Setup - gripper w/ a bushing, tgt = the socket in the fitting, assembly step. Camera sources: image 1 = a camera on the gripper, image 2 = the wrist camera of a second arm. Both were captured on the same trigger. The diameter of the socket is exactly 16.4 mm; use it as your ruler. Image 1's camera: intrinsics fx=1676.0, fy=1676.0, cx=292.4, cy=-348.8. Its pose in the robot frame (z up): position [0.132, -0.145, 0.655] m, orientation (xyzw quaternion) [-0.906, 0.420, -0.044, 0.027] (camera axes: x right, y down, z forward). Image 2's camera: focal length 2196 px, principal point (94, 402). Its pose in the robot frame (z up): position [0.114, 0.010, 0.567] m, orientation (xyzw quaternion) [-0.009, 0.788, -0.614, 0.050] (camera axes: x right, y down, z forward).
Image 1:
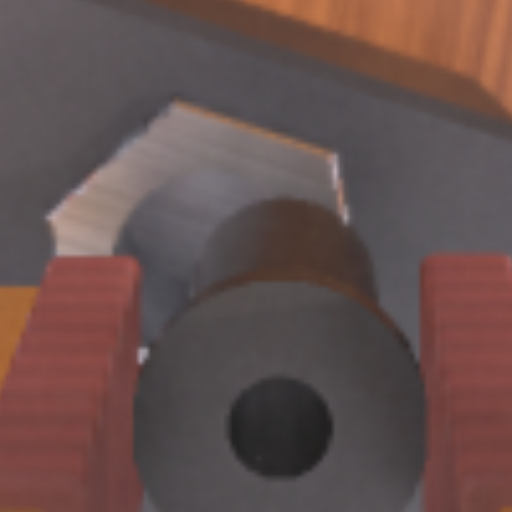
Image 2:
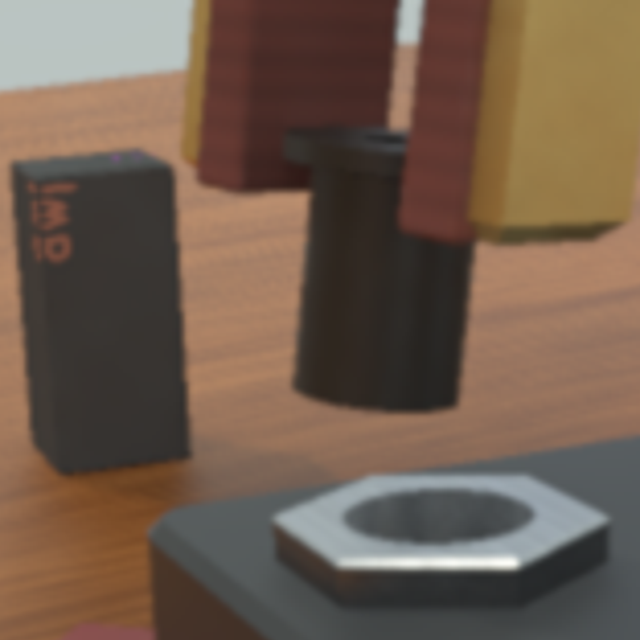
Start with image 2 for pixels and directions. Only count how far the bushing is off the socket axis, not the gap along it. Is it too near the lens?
No
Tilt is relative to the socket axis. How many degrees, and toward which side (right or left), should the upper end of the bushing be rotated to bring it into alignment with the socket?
7.7° to the left
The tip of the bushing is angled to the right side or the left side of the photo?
It is angled to the left side.
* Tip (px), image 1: (284, 288)
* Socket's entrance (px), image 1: (207, 271)
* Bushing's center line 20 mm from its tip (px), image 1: (280, 413)
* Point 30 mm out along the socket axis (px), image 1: (211, 398)
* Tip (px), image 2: (375, 394)
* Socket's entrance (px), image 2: (438, 515)
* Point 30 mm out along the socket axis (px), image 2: (427, 167)
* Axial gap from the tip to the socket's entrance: 10 mm
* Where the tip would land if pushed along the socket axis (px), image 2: (379, 505)
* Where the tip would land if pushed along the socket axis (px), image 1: (278, 254)
